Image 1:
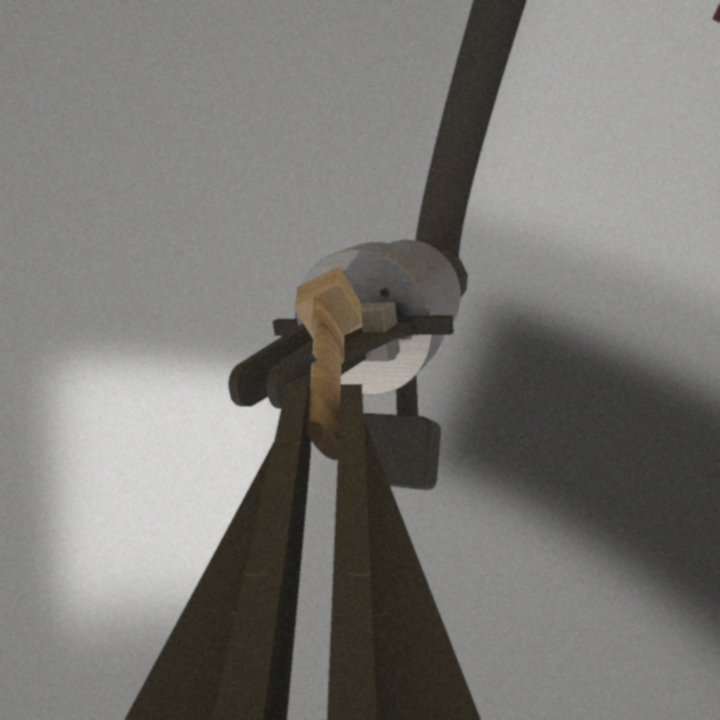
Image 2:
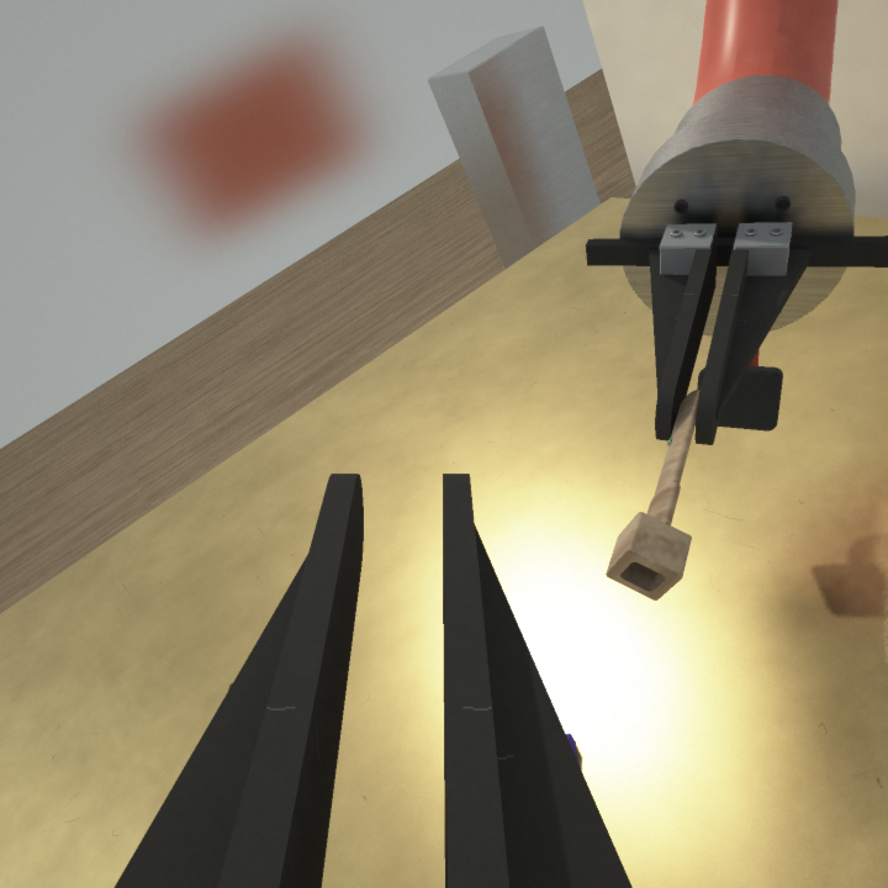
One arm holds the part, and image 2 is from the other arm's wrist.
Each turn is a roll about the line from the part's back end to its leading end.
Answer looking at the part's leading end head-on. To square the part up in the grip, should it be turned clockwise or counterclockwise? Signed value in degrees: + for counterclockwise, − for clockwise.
28
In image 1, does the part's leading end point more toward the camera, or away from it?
Away
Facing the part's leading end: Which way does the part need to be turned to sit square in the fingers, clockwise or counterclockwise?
Counterclockwise
